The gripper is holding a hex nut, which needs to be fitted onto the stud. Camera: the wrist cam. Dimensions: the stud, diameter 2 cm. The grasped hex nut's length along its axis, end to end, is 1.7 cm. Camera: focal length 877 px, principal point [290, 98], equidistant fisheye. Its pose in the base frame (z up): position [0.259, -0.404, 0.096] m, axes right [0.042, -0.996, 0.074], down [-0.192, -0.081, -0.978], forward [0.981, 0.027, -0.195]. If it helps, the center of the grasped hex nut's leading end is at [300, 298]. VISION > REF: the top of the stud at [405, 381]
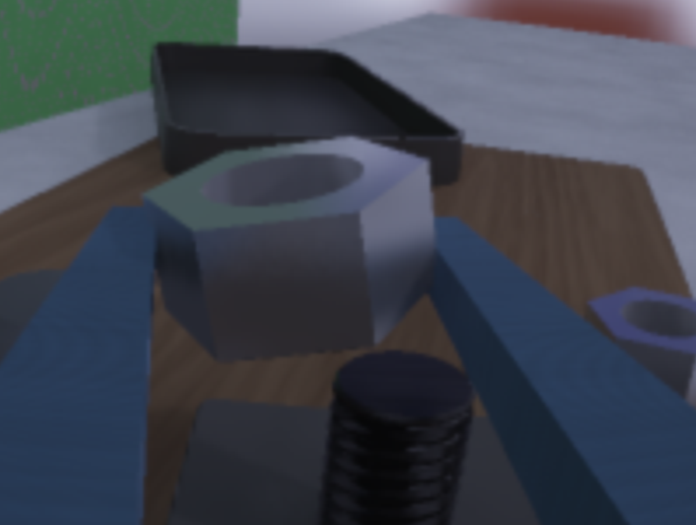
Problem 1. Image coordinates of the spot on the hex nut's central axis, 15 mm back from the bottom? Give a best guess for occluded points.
[285, 192]
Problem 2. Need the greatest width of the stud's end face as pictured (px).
134 px
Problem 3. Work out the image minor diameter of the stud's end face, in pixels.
64 px
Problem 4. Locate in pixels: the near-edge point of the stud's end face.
[405, 416]
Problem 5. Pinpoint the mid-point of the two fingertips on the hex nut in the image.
[285, 228]
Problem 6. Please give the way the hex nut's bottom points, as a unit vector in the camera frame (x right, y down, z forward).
[0.14, 0.97, 0.20]
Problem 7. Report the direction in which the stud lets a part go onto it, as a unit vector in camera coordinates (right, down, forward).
[-0.07, 0.98, 0.19]
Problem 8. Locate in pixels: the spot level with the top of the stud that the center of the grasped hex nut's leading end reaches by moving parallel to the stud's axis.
[294, 362]
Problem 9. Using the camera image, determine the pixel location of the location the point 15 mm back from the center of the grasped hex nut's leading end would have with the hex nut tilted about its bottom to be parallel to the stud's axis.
[309, 191]
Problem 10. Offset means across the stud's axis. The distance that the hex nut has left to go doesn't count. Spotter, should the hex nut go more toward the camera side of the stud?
Yes
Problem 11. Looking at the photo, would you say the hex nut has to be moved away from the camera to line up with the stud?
No
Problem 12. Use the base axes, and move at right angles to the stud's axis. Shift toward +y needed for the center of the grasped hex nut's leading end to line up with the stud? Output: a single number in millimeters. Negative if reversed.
-15.0
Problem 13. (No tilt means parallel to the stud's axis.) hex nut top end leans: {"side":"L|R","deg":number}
{"side":"L","deg":12}
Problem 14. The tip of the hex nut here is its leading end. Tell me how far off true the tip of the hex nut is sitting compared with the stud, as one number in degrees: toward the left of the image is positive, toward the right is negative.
-12°
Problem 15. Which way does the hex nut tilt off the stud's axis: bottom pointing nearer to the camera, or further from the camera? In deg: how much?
further, 2 degrees
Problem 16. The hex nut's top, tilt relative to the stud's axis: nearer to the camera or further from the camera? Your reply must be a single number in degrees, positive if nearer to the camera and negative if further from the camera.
2
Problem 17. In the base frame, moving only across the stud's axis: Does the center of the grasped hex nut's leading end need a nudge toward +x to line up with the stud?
no
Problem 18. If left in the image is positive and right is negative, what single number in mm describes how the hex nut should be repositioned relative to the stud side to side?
-15.2 mm
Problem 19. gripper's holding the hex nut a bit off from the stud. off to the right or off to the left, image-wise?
to the left
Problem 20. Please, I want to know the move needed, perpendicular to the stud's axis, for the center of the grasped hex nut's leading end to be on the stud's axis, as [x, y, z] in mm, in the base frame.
[-3.1, -15.0, 0.0]
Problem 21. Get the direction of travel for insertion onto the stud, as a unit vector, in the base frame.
[0.00, 0.00, -1.00]
